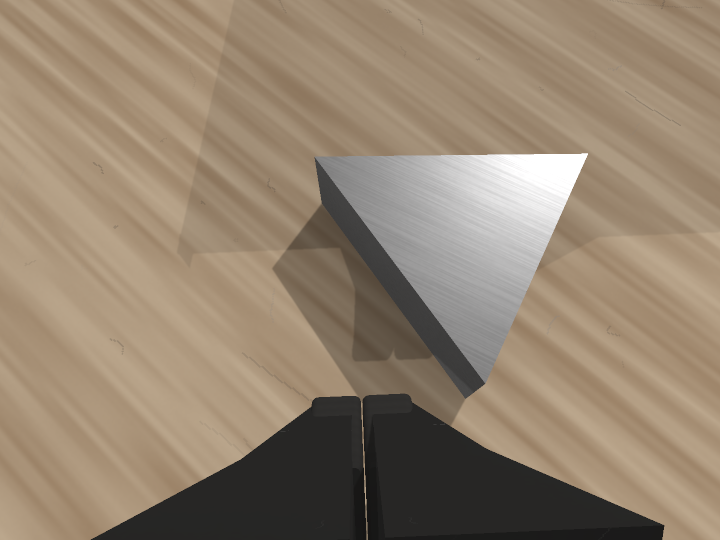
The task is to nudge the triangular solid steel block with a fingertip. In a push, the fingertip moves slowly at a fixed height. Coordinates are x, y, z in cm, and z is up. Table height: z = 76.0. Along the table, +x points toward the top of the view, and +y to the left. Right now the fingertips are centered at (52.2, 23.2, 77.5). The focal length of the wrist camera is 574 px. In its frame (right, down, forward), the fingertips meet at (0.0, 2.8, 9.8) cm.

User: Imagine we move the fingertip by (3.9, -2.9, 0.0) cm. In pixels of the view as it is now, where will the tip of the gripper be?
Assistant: (514, 225)

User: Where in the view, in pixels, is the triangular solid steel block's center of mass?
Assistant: (453, 244)

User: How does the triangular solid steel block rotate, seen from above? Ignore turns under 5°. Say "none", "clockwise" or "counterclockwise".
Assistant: counterclockwise

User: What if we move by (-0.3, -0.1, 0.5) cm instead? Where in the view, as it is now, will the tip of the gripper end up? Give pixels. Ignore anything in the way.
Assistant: (369, 449)

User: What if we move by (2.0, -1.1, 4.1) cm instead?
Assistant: (458, 224)

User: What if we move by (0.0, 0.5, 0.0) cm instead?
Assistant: (332, 431)

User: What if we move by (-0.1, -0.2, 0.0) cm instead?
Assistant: (377, 442)
